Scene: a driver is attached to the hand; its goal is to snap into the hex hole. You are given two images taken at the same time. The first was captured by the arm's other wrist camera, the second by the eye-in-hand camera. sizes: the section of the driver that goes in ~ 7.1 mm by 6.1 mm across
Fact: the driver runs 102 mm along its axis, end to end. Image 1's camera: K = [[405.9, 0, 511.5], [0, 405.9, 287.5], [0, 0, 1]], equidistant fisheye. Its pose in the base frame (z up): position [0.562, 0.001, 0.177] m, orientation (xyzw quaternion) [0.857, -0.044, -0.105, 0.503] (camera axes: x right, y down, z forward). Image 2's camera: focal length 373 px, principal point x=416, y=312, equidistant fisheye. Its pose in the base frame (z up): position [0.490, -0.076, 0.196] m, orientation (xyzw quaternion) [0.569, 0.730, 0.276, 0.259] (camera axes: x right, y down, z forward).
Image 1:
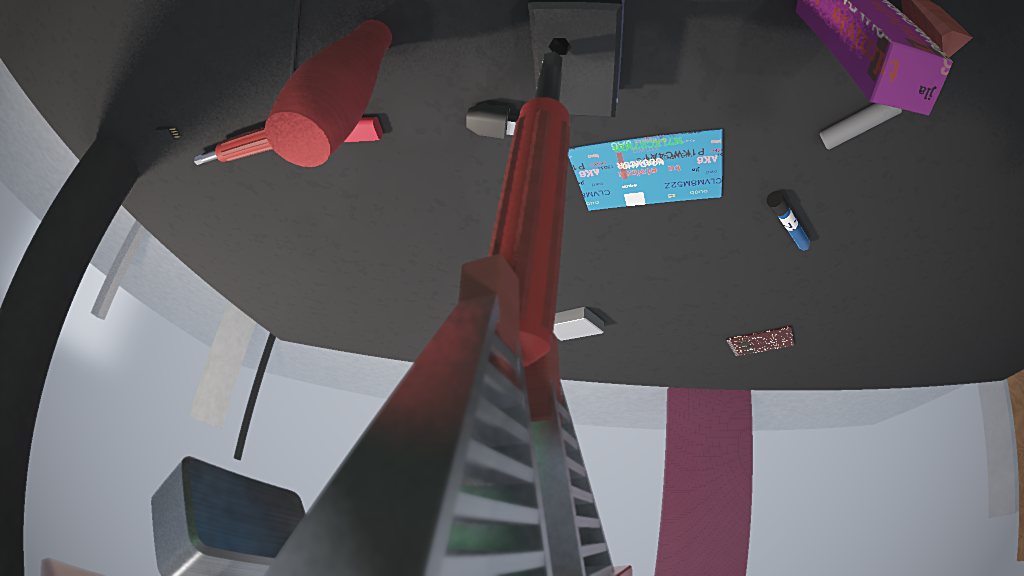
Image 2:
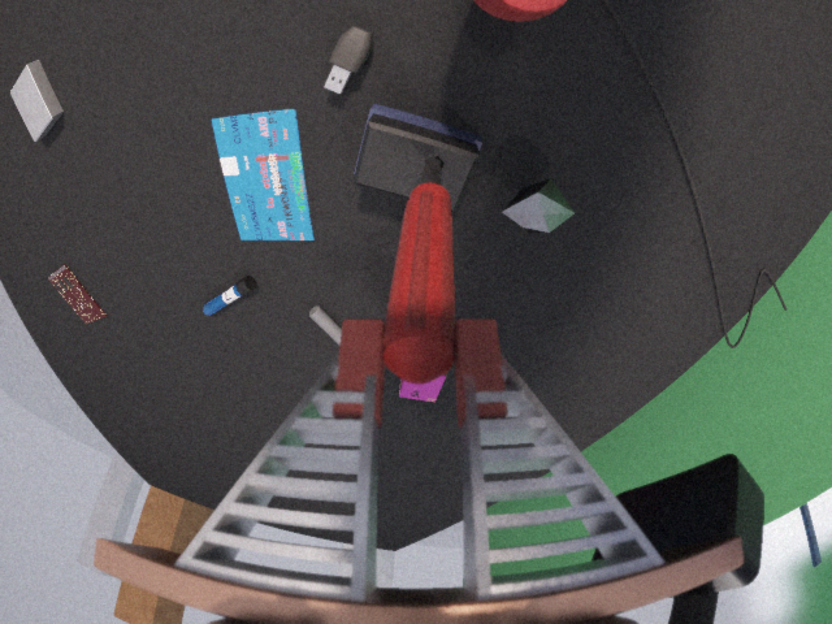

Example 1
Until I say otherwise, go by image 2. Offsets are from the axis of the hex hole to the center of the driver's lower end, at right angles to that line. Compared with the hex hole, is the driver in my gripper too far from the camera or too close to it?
It's too close to the camera.
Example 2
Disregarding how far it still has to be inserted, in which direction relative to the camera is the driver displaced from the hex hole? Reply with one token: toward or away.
toward
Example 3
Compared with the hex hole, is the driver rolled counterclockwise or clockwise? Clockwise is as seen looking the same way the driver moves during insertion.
counterclockwise
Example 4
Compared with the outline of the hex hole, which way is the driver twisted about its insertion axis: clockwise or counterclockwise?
It's twisted counterclockwise.
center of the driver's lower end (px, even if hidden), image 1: x=552, y=59
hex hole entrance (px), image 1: x=559, y=46
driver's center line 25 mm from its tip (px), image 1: x=547, y=100
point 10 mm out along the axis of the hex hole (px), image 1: x=558, y=60
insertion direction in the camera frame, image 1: [0.14, -0.87, 0.47]
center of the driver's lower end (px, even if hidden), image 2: x=432, y=164
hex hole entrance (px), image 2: x=435, y=164
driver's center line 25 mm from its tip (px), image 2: x=430, y=190
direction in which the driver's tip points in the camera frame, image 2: [0.06, -0.70, 0.71]
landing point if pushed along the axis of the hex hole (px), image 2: x=433, y=158
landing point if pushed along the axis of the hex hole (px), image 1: x=553, y=50
